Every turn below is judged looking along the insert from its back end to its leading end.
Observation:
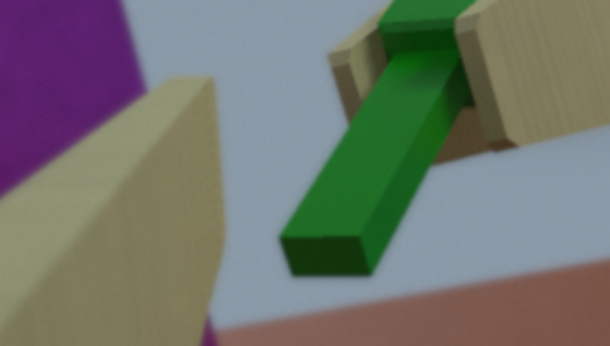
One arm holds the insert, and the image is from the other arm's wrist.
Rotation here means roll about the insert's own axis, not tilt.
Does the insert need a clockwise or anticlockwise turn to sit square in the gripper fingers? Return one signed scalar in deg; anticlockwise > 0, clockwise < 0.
-11
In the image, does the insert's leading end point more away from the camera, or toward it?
toward
